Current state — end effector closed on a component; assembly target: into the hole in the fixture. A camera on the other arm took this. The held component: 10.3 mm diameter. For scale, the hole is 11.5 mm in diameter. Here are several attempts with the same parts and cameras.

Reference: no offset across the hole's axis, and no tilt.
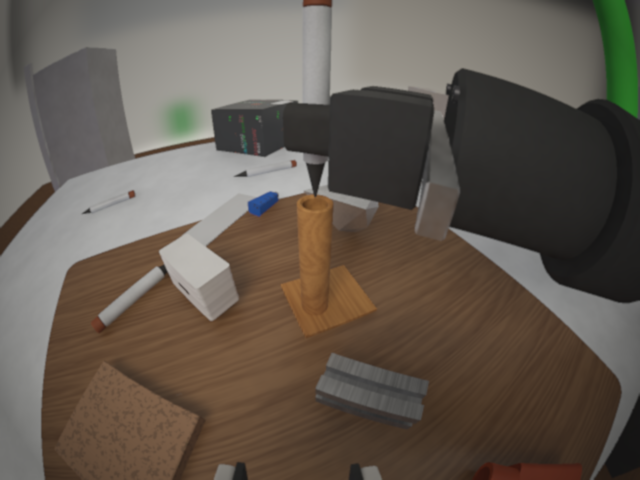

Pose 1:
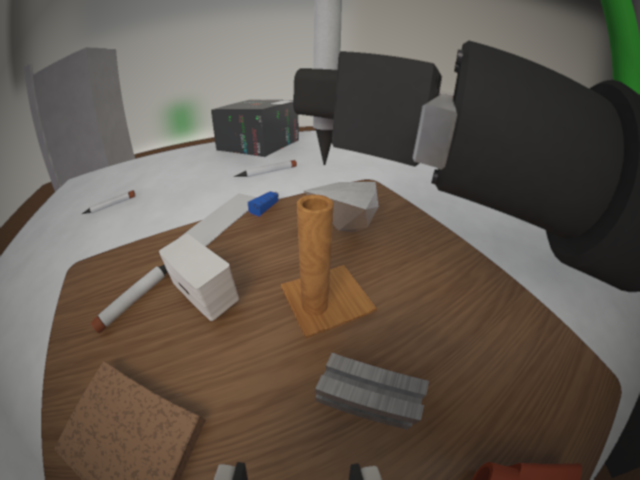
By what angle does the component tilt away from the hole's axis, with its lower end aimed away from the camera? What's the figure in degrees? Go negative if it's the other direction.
0

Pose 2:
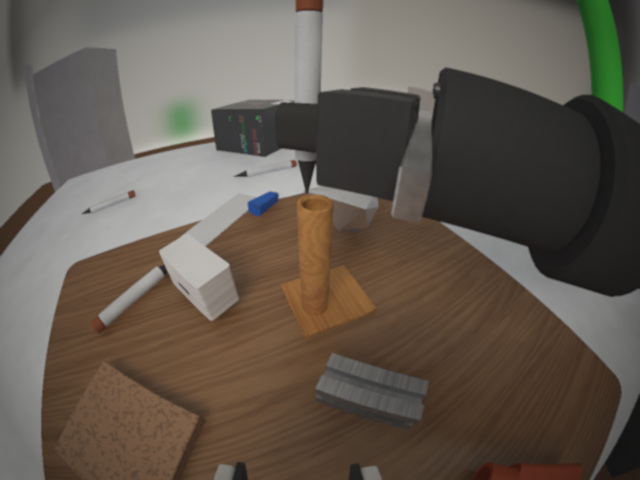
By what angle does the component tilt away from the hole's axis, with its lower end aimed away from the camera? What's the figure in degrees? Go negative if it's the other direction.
-1

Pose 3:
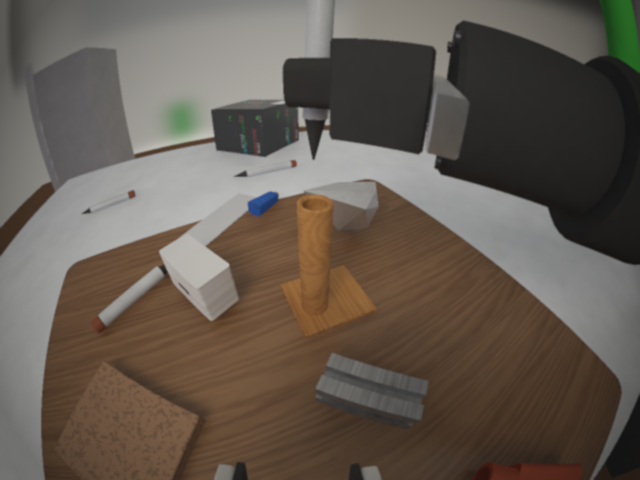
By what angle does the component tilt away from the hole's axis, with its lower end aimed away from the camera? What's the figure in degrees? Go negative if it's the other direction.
-4

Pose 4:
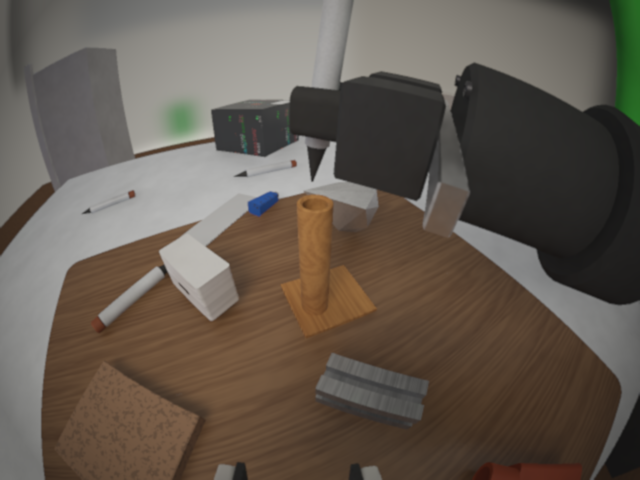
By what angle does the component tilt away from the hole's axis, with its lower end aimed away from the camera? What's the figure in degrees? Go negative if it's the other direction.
3

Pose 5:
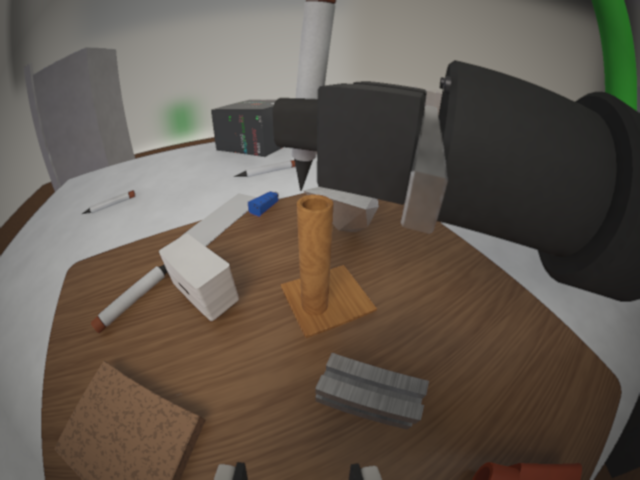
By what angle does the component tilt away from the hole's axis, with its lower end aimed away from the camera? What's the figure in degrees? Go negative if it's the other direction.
6

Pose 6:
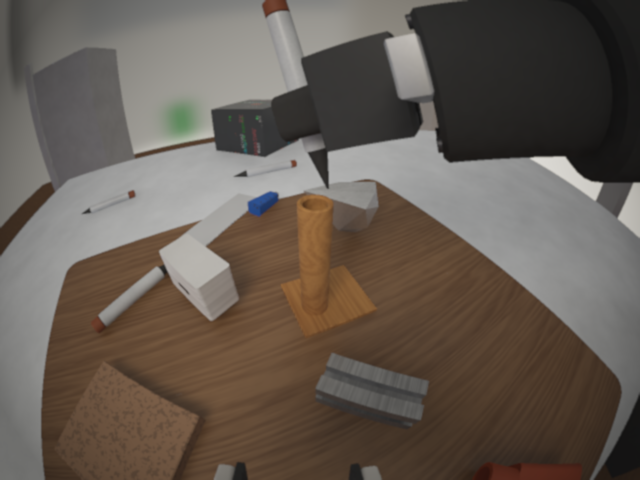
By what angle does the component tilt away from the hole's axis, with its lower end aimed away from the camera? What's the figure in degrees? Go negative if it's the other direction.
-13
